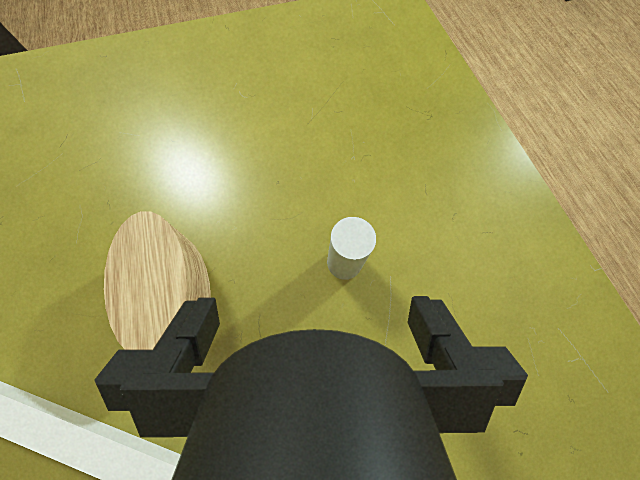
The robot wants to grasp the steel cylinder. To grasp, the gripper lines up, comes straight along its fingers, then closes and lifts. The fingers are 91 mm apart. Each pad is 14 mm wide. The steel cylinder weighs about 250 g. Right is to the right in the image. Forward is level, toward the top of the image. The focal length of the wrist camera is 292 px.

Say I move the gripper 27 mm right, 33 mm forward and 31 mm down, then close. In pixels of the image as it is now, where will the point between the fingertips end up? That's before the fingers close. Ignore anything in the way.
(358, 261)

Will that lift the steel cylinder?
No.
